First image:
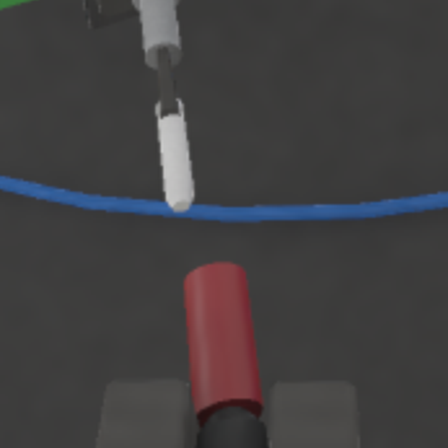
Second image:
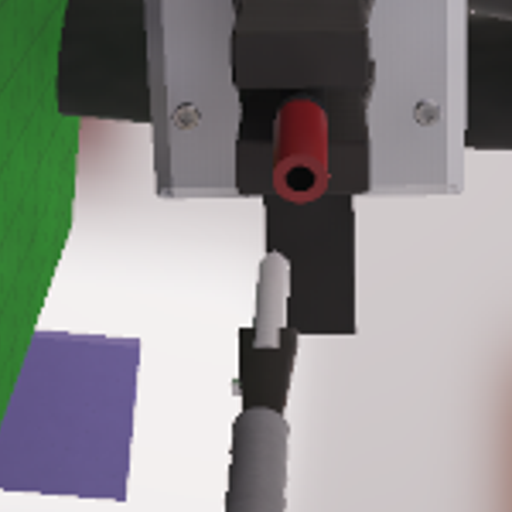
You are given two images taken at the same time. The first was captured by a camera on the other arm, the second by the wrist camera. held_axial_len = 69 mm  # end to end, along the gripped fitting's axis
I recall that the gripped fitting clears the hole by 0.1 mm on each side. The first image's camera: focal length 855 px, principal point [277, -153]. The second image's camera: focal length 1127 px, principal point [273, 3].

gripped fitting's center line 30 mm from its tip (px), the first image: [160, 31]
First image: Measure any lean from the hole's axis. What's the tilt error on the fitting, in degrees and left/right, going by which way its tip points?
2° right
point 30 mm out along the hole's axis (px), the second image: [298, 346]
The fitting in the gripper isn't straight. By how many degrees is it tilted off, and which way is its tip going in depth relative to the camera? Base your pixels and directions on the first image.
2°, tip toward the camera
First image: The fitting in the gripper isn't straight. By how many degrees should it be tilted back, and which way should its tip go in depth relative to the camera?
2°, tip away from the camera
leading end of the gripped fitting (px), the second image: [274, 259]
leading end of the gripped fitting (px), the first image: [181, 206]
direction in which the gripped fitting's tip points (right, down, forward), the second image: [0.05, -0.45, 0.89]
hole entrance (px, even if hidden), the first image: [215, 279]
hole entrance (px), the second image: [300, 178]
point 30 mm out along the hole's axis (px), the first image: [193, 70]
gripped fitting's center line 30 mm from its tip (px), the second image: [257, 472]
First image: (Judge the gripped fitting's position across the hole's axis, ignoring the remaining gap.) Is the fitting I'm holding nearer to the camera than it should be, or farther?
It's farther than it should be.
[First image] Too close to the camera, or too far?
Too far.
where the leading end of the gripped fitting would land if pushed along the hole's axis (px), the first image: [188, 298]
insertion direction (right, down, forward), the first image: [0.16, 0.57, -0.80]
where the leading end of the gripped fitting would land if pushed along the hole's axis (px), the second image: [277, 202]
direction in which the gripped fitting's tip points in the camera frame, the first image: [0.20, 0.55, -0.81]
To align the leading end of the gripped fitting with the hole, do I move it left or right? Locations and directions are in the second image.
right
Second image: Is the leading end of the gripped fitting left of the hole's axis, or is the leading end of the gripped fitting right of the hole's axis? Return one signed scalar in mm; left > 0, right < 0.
2.8
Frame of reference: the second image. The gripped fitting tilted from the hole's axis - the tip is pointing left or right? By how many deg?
right, 1°
